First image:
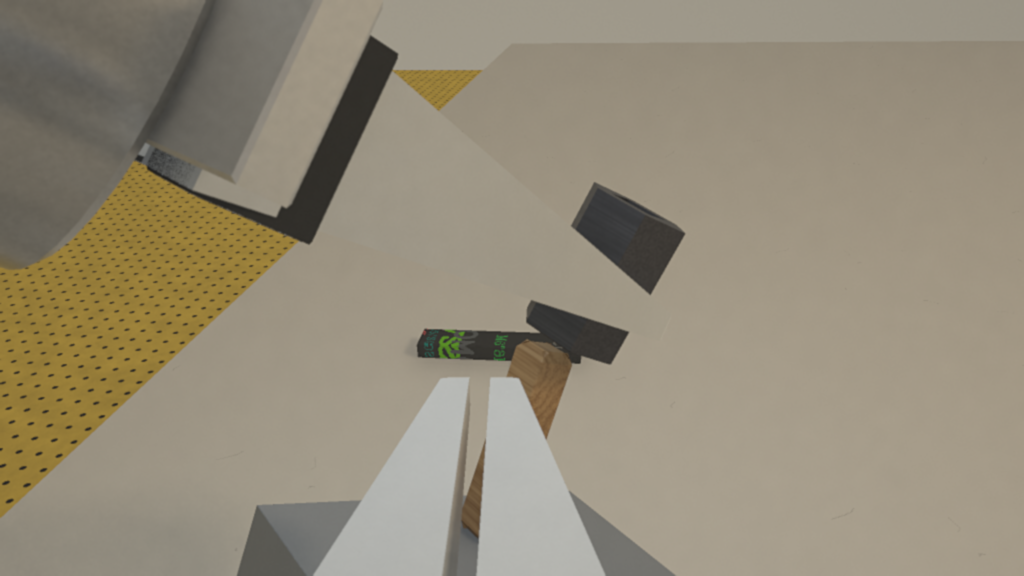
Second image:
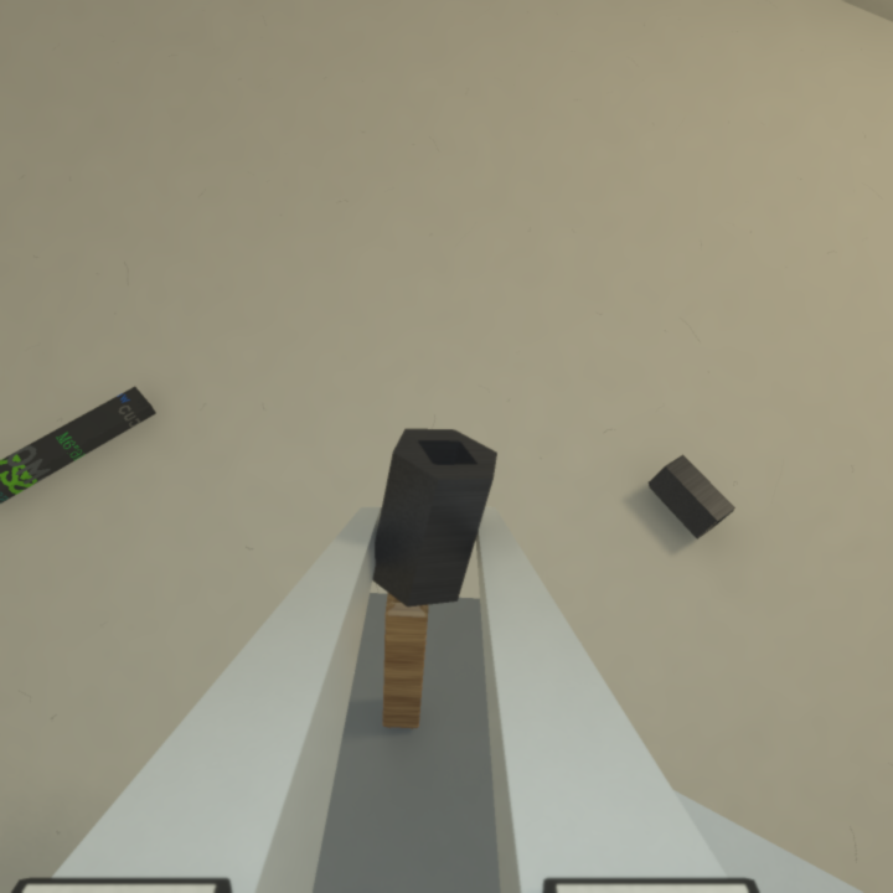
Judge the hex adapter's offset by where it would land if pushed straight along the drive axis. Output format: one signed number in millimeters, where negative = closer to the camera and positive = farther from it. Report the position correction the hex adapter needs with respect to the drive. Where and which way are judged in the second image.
-2.9
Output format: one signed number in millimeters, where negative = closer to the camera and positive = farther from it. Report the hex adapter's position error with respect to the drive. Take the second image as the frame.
2.9
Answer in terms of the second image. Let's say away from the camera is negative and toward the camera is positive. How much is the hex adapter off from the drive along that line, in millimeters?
-2.9 mm
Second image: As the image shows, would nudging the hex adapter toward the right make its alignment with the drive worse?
Yes
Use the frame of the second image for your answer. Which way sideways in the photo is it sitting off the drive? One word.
right
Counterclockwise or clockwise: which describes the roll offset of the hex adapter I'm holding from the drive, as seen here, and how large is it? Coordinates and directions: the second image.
Counterclockwise, 21.0°.
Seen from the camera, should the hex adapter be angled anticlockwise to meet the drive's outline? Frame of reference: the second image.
No
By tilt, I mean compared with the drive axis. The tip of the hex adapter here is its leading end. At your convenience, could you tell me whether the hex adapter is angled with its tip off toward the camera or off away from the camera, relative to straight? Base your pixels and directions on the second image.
Toward
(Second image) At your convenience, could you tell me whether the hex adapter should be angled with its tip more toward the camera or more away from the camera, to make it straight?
Away
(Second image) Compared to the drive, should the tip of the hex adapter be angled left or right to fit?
Right.
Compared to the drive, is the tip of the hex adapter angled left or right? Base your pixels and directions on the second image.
Left.
